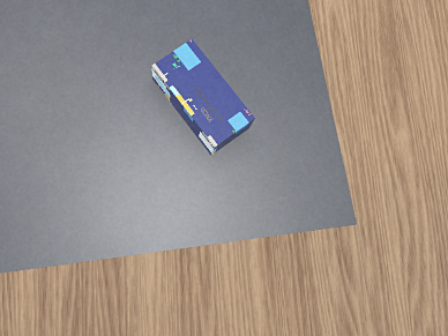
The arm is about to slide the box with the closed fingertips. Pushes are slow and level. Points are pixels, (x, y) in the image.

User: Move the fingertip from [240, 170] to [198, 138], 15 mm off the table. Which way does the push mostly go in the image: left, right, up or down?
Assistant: left

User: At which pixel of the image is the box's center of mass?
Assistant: [201, 97]

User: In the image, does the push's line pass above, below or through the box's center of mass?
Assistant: Below it

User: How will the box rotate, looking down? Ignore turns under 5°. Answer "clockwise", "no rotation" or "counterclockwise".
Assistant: clockwise
